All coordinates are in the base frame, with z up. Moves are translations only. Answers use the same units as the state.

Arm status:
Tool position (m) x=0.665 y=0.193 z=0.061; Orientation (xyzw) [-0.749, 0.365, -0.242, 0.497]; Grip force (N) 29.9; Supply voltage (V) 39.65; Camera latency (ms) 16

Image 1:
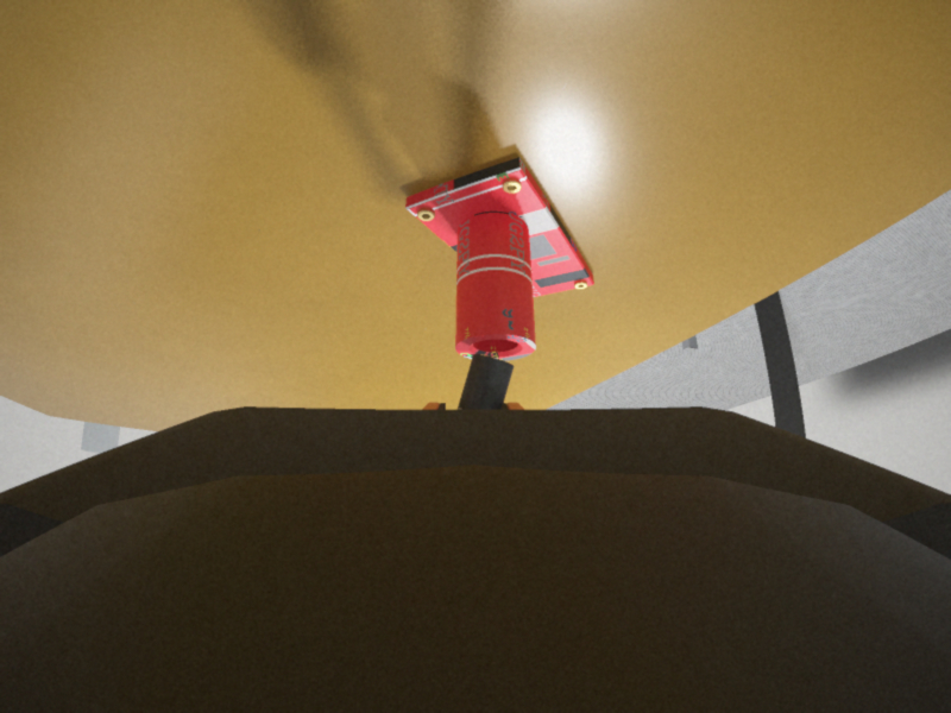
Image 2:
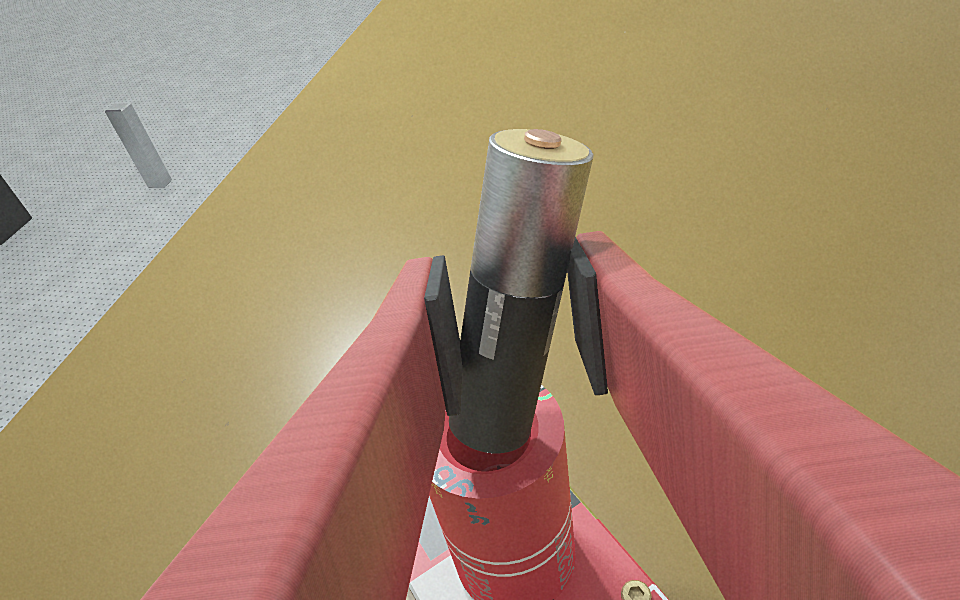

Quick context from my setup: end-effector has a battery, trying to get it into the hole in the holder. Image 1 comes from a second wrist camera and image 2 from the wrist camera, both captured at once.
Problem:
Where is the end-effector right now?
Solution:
x=0.665 y=0.193 z=0.061
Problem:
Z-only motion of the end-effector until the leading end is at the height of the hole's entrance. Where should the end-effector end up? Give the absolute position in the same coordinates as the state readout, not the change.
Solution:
x=0.665 y=0.193 z=0.056
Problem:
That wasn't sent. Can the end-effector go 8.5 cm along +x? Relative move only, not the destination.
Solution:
x=0.085 y=0.000 z=0.000
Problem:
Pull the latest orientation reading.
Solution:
[-0.749, 0.365, -0.242, 0.497]
